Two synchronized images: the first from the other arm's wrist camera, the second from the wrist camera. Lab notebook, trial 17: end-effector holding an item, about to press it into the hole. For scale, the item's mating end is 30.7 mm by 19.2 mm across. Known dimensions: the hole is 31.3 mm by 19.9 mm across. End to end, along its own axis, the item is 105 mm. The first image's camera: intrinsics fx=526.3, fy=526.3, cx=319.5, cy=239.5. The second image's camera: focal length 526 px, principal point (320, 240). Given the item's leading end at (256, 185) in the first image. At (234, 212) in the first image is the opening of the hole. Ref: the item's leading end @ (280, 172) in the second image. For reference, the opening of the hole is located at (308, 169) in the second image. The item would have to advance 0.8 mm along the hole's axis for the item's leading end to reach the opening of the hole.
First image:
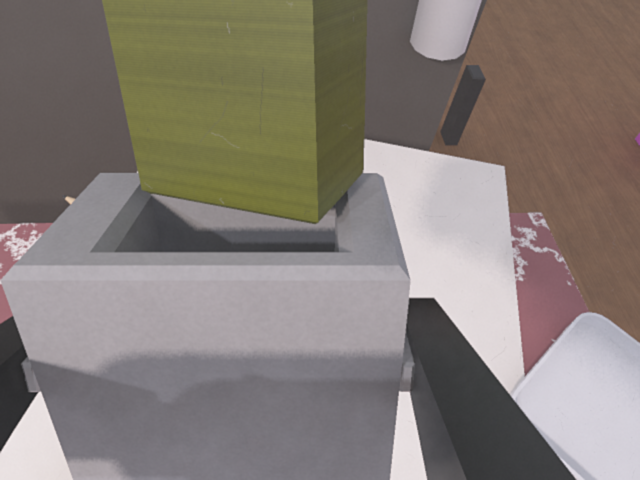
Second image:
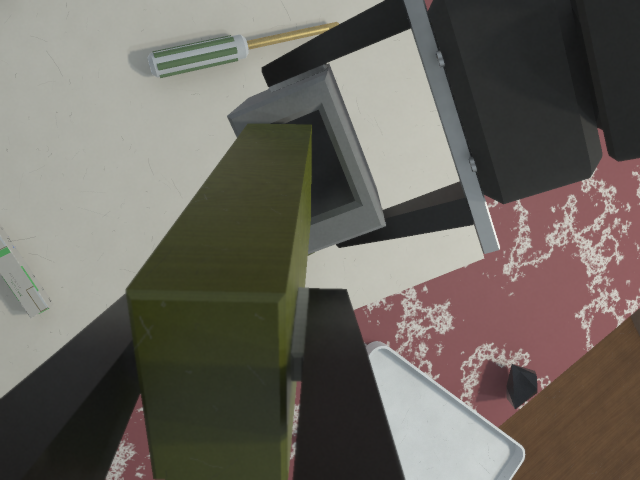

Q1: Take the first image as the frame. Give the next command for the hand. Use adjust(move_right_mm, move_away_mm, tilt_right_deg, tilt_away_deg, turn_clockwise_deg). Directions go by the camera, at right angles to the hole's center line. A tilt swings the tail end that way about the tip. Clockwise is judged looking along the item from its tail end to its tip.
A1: adjust(-3.7, -7.7, 1, 0, -23)

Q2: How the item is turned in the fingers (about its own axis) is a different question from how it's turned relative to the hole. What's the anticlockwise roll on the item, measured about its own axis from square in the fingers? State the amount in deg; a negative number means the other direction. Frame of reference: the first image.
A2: 0

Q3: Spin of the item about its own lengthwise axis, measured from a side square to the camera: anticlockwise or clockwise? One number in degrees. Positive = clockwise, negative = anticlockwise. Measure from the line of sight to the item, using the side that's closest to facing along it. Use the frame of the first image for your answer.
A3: 31
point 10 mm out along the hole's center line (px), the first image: (228, 149)
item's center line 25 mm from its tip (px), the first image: (241, 23)
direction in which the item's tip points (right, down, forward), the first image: [0.02, 0.86, 0.50]
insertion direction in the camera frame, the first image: [0.00, 0.87, 0.50]
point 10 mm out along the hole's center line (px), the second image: (306, 178)
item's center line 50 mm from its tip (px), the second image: (262, 234)
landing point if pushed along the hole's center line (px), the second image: (280, 172)
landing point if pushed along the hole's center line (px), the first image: (256, 189)

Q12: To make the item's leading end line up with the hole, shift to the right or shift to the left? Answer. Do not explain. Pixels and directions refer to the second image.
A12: right

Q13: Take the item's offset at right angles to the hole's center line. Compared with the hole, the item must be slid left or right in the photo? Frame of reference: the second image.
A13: Right
